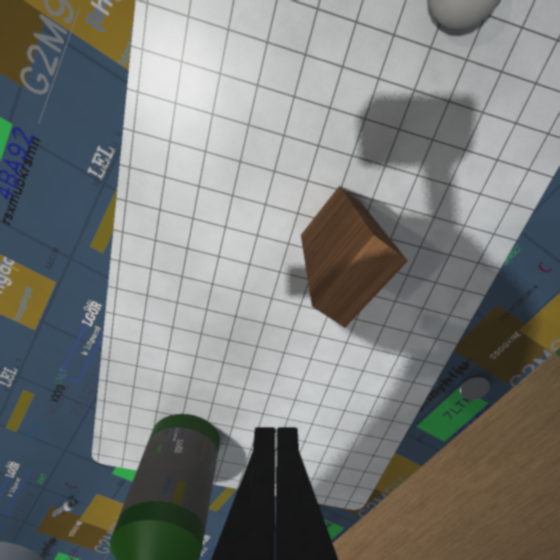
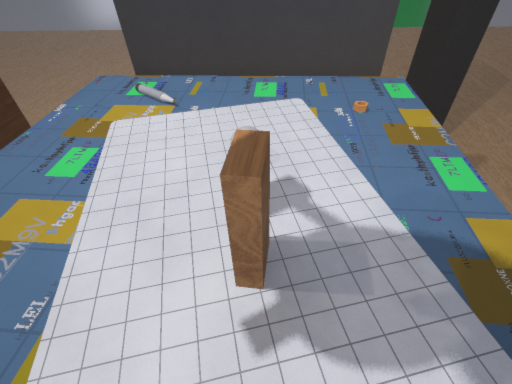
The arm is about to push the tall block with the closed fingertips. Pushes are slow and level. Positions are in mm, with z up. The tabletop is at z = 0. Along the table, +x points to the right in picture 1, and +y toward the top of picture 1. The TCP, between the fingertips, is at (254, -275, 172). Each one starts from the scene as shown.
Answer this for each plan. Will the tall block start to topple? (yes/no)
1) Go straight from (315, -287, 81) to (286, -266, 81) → yes
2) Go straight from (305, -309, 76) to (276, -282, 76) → yes
